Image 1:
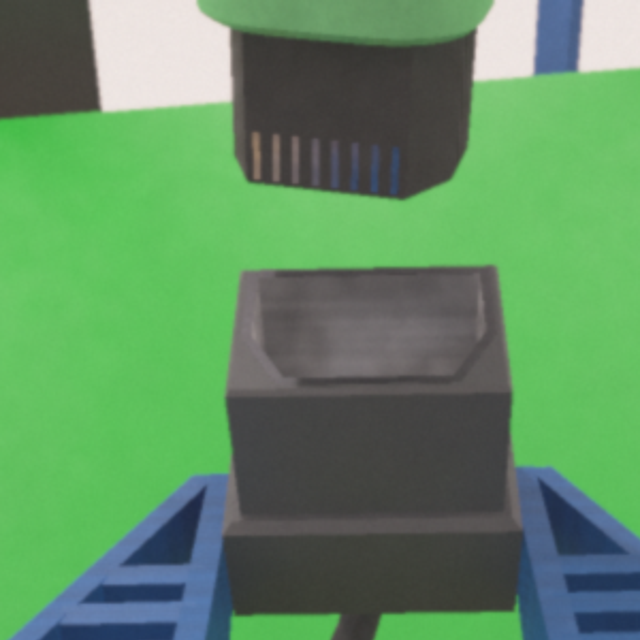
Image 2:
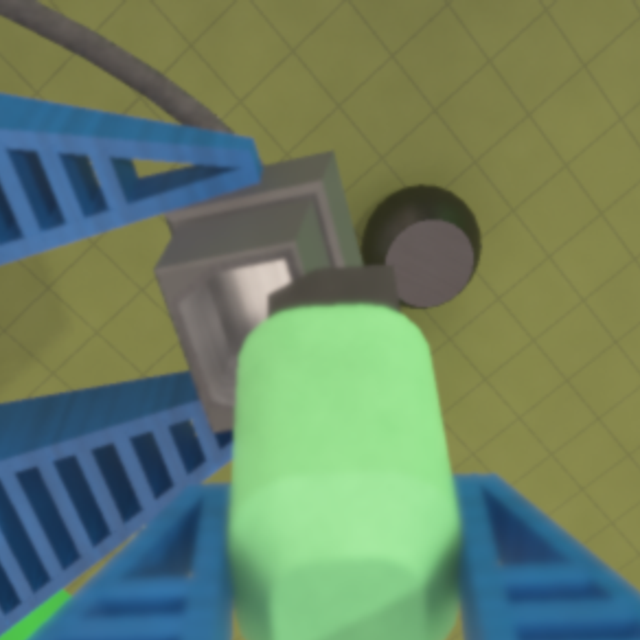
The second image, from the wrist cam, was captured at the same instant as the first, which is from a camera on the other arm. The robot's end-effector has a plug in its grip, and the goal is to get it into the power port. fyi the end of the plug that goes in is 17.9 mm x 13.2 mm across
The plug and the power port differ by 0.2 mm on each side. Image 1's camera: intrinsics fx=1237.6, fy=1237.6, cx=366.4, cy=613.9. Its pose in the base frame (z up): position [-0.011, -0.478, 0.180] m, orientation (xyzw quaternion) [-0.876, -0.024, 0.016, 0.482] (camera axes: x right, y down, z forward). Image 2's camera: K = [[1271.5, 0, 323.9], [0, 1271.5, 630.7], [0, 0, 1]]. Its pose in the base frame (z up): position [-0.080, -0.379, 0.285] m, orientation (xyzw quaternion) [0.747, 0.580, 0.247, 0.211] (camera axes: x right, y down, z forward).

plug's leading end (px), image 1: (345, 164)
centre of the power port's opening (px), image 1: (368, 323)
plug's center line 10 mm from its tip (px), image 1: (347, 31)
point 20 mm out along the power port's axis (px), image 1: (362, 71)
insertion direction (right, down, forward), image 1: [0.02, 0.67, 0.74]
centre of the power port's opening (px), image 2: (250, 344)
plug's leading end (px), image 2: (332, 344)
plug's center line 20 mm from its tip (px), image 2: (338, 445)
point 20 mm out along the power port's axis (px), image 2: (214, 435)
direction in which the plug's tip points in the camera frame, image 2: [-0.02, -0.66, 0.75]
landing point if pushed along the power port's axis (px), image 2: (341, 313)
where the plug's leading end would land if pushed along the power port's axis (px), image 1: (348, 245)

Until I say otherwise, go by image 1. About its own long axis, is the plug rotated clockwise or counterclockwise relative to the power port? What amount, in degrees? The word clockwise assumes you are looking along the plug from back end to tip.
13° clockwise

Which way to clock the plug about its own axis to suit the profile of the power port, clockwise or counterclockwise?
counterclockwise

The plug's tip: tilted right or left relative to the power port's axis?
left

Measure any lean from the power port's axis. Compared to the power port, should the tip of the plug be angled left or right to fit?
Right.

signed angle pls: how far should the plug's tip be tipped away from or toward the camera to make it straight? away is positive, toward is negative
+9°

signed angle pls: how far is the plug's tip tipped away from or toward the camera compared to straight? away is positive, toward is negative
-9°

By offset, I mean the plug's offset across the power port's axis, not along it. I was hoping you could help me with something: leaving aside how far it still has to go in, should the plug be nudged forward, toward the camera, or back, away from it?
forward

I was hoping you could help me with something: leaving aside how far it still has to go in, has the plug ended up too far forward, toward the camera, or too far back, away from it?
back

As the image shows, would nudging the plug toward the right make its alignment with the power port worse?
No

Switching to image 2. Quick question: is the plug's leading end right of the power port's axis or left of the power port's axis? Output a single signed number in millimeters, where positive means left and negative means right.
-9

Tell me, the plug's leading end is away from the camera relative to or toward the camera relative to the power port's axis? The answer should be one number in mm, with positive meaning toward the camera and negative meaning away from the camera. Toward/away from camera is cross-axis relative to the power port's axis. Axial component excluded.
+8

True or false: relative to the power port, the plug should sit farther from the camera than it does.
True
